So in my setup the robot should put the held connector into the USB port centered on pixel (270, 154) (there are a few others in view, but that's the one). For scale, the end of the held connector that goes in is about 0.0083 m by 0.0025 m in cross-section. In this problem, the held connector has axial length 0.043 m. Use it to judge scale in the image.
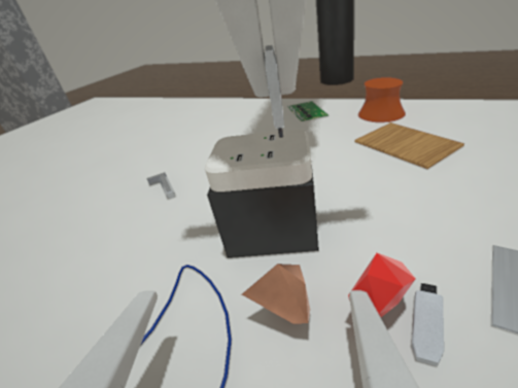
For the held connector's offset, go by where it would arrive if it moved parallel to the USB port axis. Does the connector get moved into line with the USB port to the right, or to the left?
left
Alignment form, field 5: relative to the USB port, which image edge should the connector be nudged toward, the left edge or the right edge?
Left edge
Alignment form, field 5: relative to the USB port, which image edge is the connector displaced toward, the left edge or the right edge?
Right edge
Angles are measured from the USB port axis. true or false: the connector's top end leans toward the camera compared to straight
true
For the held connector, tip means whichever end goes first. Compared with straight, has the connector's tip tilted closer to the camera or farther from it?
Farther from the camera.
